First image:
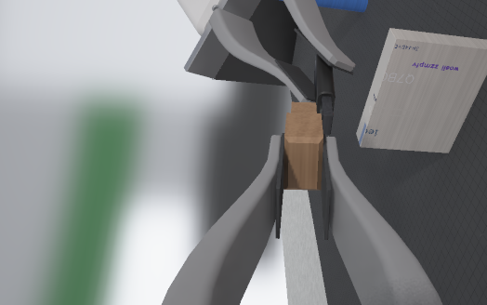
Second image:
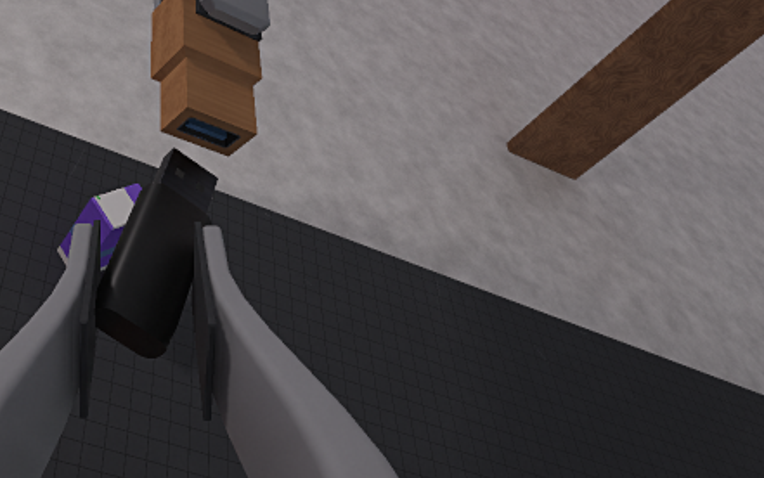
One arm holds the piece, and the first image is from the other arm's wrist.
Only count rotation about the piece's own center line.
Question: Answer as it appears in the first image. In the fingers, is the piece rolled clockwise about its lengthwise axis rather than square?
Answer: no
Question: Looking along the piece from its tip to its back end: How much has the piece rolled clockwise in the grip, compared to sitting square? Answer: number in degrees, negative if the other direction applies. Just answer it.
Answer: -30.8
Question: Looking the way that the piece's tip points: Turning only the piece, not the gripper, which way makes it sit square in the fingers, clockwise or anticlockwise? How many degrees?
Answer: anticlockwise, 30.8°
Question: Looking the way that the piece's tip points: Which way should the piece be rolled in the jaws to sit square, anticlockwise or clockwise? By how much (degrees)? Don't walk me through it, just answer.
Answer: anticlockwise, 30.8°
